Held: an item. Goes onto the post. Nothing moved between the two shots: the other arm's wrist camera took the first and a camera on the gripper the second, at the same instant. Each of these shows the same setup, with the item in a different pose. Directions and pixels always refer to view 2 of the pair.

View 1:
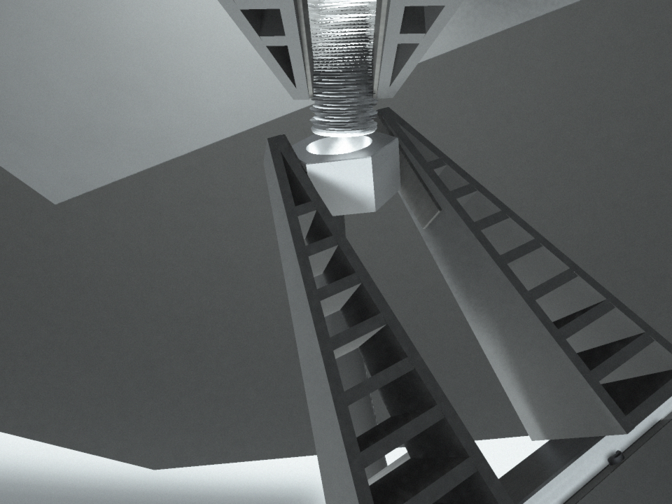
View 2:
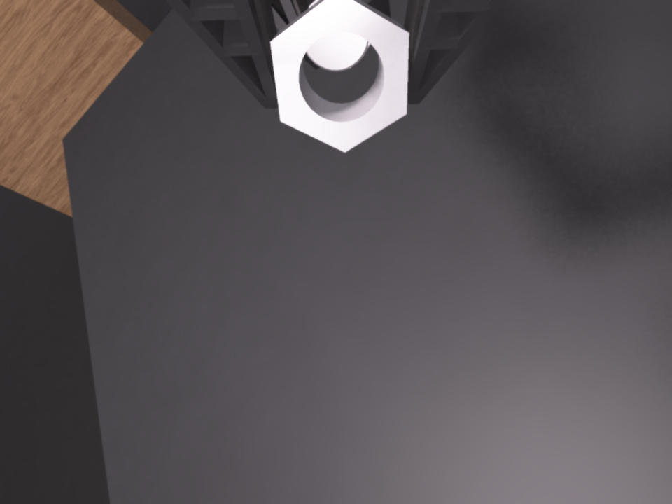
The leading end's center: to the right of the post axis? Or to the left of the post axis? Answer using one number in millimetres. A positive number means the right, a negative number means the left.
2.3
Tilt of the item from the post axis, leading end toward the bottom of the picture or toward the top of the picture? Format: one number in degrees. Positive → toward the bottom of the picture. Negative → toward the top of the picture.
0
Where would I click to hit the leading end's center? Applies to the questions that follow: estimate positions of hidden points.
[341, 64]
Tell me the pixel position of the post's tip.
[334, 35]
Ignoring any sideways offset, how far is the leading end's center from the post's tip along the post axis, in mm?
5.4 mm

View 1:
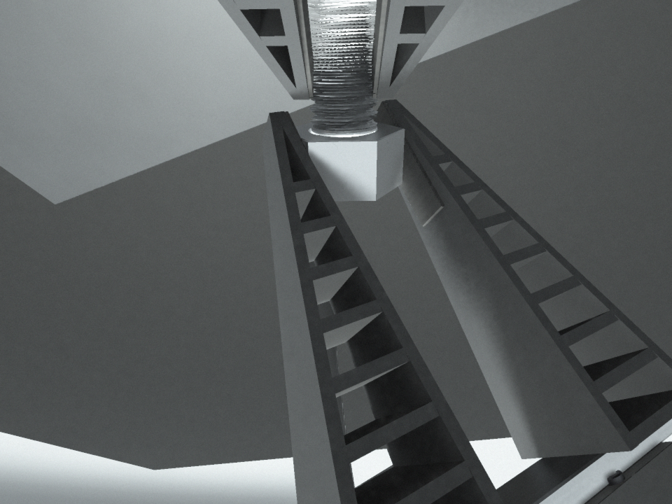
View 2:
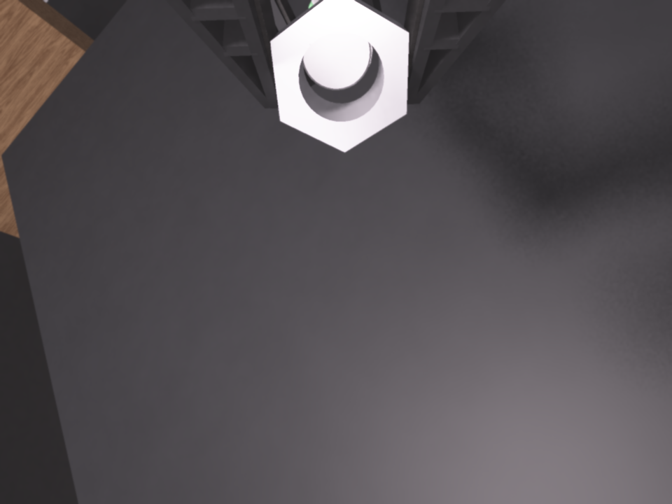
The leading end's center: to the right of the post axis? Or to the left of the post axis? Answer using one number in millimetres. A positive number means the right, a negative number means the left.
1.4
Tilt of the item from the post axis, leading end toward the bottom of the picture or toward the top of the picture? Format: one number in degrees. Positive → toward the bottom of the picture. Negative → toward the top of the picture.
0
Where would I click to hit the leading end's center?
[341, 64]
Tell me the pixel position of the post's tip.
[336, 53]
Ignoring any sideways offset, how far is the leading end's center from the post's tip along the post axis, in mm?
0.2 mm
